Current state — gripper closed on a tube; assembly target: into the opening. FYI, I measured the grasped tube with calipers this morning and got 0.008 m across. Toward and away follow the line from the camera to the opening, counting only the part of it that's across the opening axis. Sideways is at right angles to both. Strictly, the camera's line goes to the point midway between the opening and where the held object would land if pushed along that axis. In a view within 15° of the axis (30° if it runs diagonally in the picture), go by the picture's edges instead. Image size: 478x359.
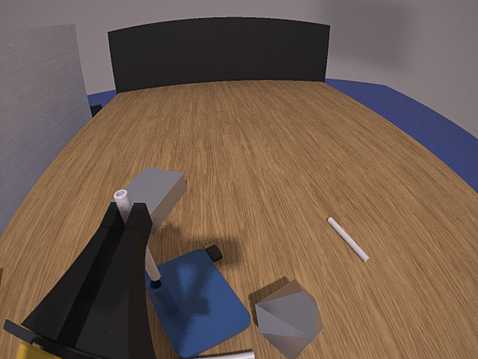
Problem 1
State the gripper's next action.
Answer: Swing the tube's rear end 3 degrees towards the camera, pivoting on its tip. Shift the tube 0.003 m left and 0.001 m towards the camera. Then push it straight in.
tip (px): (155, 276)
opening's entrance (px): (155, 283)
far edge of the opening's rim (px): (153, 279)
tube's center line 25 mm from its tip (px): (145, 255)
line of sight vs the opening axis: 33 degrees
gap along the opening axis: 0.008 m
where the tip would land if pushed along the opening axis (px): (158, 281)
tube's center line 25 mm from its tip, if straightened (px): (145, 257)
